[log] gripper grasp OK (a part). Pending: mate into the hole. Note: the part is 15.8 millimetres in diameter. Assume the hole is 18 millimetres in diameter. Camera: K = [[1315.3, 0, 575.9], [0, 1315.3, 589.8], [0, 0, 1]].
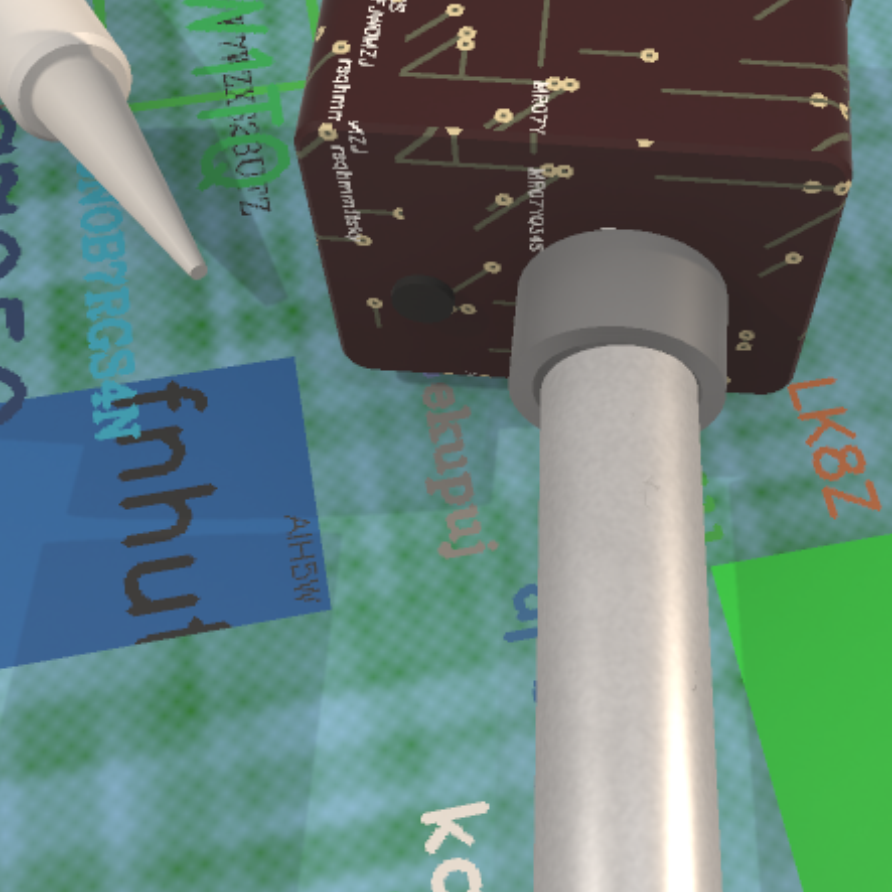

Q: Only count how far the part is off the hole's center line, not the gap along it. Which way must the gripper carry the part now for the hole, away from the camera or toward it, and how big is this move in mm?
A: Away from the camera, 5.1 mm.

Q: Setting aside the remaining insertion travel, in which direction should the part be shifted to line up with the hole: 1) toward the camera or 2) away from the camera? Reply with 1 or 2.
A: 2

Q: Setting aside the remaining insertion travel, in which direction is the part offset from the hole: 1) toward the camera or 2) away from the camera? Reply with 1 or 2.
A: 1

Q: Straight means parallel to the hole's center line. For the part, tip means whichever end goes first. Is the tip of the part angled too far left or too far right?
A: Too far left

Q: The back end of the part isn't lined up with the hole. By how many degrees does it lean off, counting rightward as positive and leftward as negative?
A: +4°
